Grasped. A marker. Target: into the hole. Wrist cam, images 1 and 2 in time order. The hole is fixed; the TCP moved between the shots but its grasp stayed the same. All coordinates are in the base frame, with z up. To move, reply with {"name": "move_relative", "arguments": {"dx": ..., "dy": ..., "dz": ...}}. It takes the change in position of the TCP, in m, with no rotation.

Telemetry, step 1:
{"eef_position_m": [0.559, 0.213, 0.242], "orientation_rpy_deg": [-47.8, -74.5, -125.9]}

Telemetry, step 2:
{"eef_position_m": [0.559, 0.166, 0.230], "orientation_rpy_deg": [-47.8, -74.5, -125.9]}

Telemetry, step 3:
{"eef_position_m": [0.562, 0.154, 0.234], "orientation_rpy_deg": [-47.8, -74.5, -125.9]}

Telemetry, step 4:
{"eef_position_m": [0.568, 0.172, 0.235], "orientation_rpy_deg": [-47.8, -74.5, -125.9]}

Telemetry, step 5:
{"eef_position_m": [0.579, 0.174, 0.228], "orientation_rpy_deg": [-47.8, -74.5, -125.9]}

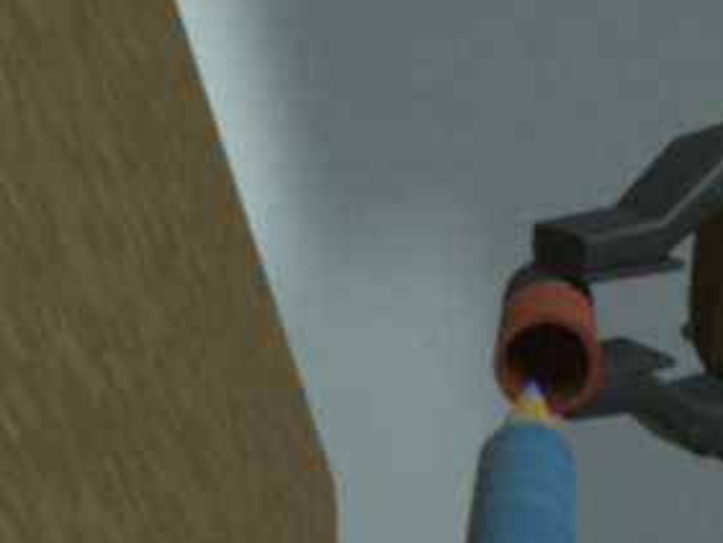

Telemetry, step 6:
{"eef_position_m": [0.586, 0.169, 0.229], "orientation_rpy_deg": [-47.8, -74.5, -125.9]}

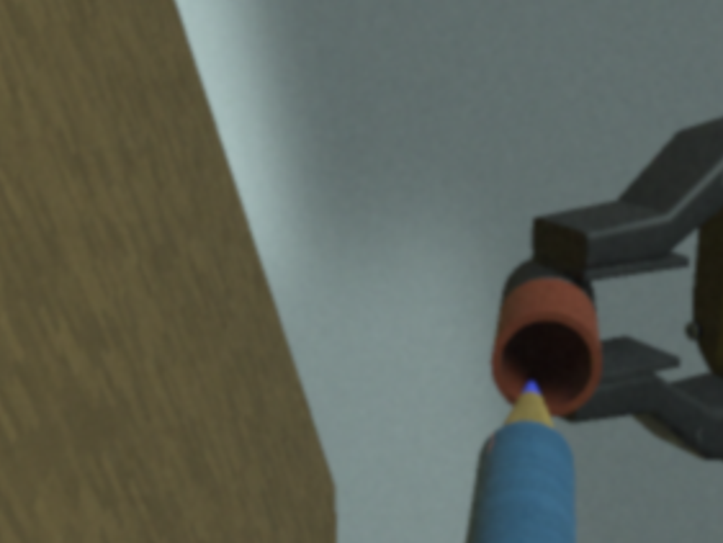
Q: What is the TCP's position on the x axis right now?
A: 0.586
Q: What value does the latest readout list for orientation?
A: [-47.8, -74.5, -125.9]
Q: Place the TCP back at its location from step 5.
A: {"name": "move_relative", "arguments": {"dx": -0.007, "dy": 0.005, "dz": -0.001}}
